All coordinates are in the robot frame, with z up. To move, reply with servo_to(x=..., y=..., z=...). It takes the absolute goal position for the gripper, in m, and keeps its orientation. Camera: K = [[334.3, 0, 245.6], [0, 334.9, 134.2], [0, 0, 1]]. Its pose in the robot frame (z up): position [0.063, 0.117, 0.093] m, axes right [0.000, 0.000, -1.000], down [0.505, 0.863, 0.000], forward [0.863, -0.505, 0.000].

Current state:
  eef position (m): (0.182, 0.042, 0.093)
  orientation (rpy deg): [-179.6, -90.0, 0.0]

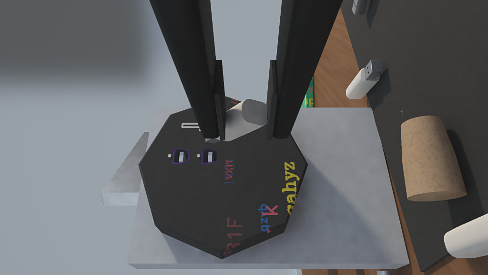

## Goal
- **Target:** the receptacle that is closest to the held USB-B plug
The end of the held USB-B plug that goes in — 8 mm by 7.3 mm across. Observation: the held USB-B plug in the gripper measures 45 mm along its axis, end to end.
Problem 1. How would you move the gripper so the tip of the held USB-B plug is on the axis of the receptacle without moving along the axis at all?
servo_to(x=0.182, y=0.040, z=0.097)
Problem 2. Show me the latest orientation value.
[-179.6, -90.0, 0.0]
